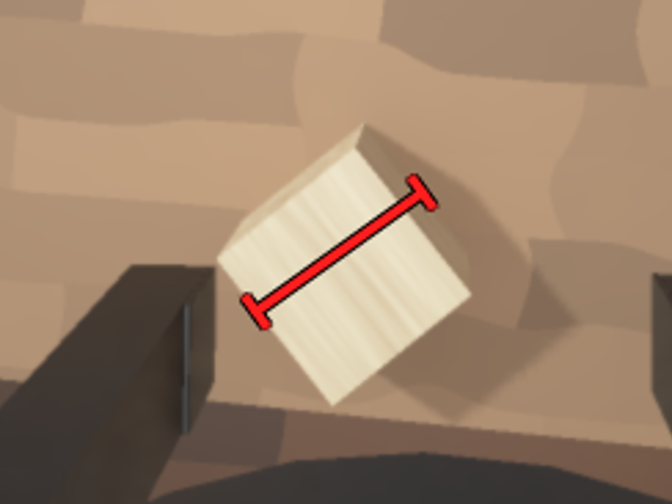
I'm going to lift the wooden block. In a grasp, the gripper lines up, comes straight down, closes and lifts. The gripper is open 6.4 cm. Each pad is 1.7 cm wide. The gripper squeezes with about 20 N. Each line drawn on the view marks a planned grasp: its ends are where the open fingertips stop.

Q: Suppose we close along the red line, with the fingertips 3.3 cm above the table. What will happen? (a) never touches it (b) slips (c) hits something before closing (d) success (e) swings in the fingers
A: d
